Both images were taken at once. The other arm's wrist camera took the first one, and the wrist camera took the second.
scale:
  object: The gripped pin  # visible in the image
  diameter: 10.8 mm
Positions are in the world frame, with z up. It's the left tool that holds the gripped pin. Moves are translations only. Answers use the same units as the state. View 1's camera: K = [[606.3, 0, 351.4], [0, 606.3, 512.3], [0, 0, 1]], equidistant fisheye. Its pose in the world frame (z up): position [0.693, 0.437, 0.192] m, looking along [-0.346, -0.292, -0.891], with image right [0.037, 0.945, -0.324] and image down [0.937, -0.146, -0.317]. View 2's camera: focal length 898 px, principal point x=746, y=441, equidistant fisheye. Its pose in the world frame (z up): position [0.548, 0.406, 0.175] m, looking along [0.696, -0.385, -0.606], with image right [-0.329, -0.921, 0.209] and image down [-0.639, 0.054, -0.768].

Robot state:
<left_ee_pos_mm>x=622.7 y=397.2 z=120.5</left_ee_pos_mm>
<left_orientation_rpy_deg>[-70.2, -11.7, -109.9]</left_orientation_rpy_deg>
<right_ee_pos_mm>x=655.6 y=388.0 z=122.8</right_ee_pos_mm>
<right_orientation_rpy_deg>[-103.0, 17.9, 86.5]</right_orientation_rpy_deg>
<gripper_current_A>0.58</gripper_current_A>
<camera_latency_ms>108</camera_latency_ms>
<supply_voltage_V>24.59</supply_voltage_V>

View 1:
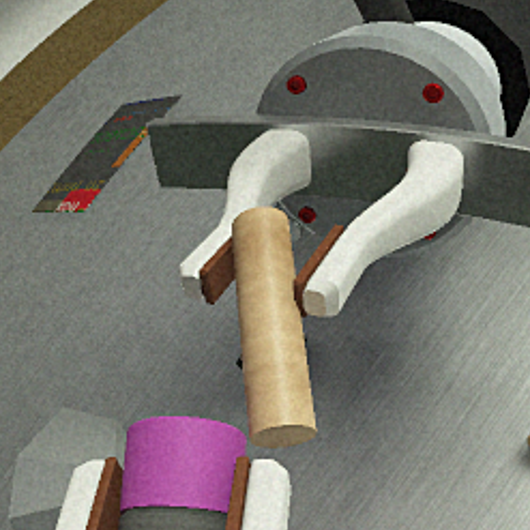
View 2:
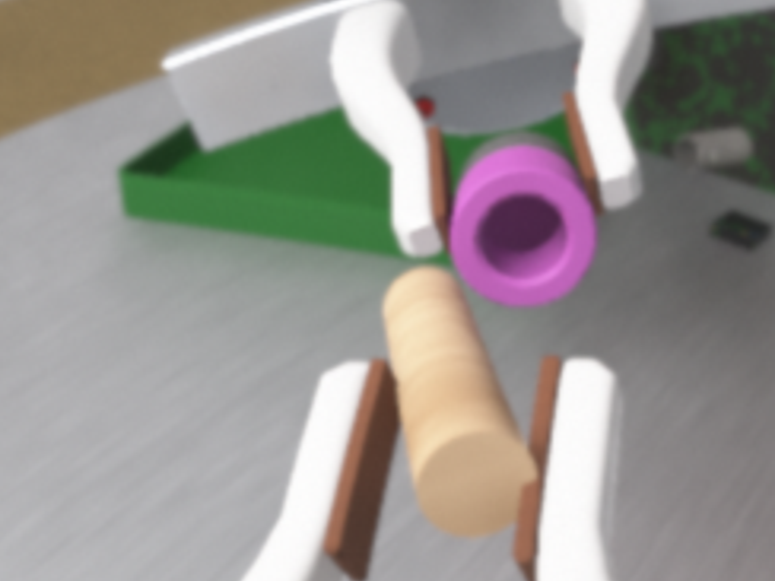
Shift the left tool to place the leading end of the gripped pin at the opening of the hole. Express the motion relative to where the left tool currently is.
x=1.1 y=-12.4 z=9.1

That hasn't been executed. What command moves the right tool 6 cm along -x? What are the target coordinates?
x=595.6 y=388.0 z=122.8
